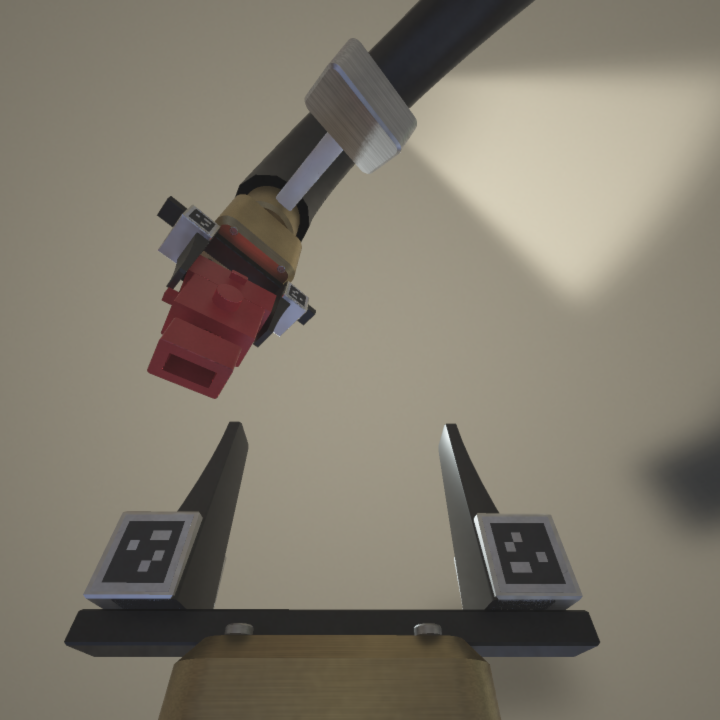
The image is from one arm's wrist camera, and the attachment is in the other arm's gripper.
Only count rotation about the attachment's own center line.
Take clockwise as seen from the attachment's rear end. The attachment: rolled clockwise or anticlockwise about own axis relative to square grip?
clockwise
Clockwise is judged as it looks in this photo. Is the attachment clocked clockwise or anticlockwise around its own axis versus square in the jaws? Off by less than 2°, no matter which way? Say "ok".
anticlockwise
